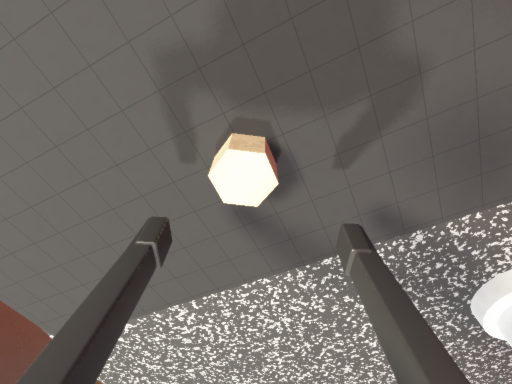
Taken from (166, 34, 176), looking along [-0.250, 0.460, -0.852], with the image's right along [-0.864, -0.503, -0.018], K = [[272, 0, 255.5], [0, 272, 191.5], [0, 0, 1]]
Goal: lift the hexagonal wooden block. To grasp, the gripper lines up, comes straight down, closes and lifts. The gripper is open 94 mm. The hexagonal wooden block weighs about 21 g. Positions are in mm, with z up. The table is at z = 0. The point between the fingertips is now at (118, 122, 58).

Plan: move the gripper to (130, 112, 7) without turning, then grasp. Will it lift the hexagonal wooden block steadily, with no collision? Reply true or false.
true
